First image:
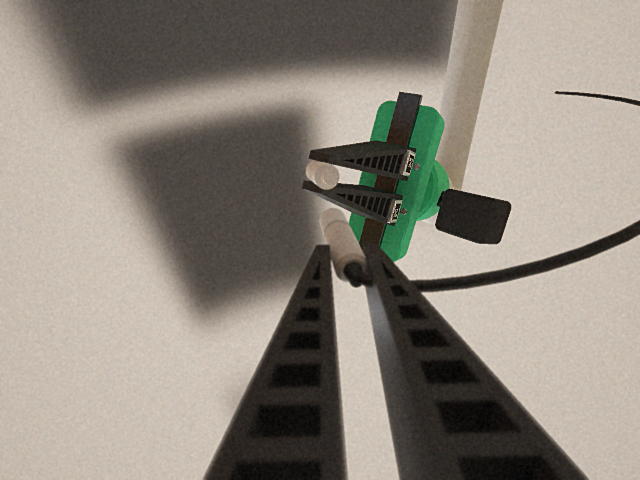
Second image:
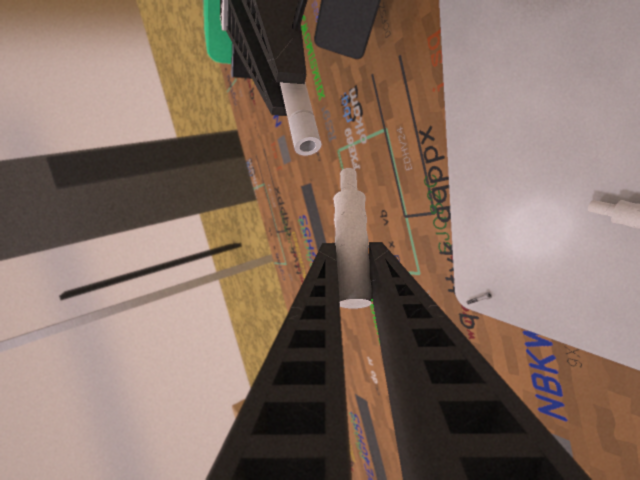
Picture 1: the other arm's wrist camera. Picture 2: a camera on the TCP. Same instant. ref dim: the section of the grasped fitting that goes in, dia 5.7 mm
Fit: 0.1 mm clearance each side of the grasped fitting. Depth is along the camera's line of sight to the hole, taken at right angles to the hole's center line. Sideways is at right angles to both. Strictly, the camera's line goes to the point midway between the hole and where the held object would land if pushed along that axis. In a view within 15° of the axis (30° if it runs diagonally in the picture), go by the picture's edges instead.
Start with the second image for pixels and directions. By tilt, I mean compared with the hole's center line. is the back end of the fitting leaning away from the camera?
no

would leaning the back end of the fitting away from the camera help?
yes

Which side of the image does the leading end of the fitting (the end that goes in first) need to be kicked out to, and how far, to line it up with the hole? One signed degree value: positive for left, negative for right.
10.9°

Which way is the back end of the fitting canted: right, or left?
It's canted left.

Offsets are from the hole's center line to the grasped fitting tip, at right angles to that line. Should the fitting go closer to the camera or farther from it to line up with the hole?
Closer

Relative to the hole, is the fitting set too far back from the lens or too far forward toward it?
Too far back from the lens, 4 mm.
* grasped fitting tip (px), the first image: (331, 179)
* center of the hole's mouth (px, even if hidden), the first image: (332, 220)
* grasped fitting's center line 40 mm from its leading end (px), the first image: (317, 171)
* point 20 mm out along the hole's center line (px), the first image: (325, 202)
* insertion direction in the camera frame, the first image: [0.13, 0.44, -0.89]
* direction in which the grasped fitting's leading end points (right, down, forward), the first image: [0.15, 0.25, -0.96]
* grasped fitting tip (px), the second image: (348, 172)
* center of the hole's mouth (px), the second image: (307, 146)
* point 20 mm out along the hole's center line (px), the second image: (318, 192)
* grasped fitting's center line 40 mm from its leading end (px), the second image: (353, 277)
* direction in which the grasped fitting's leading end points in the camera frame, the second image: [-0.01, -0.90, 0.44]
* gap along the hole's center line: 13 mm
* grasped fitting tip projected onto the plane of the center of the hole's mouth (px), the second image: (339, 143)
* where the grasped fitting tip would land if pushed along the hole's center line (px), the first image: (337, 189)

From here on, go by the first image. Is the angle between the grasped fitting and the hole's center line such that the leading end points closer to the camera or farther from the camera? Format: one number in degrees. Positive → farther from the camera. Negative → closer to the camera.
-9.8

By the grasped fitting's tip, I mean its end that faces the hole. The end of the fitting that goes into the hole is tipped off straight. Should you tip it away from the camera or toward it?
away

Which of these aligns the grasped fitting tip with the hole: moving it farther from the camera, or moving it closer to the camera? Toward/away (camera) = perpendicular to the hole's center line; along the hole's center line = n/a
farther

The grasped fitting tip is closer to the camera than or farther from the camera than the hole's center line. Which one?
closer
